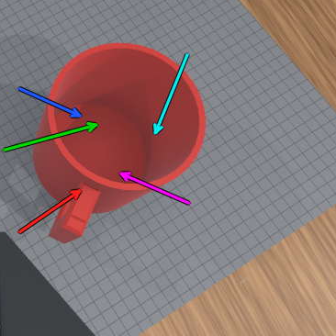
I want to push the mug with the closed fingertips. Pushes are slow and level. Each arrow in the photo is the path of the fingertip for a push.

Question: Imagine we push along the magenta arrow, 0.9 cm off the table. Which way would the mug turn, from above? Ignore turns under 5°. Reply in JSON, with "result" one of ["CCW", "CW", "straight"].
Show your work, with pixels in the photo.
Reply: The push goes from [188, 203] to [121, 173].
In the photo, it goes mostly left.
The center of mass is at [99, 148]. Projected to the push's height, it's at [90, 159].
The push's line passes through the center of mass.
Pushing left, through the center of mass, slides it with almost no turn.
Answer: {"result": "straight"}
